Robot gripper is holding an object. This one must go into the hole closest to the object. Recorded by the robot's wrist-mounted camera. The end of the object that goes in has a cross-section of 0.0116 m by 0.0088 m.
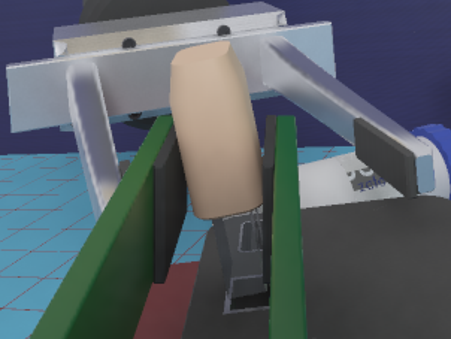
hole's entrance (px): (250, 292)
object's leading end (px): (248, 277)
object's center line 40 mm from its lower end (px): (203, 60)
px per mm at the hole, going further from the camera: 2.5
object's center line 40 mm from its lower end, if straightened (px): (225, 51)
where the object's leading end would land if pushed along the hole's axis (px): (250, 292)
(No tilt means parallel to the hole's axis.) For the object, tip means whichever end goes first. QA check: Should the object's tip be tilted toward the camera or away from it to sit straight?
The tip should be tilted 7° toward the camera.
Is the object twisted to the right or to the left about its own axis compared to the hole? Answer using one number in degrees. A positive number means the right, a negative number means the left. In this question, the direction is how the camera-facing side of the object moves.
-1
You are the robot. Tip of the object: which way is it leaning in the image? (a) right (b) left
a
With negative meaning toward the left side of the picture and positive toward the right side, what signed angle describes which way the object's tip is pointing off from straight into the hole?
+6°
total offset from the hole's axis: 0.1 mm
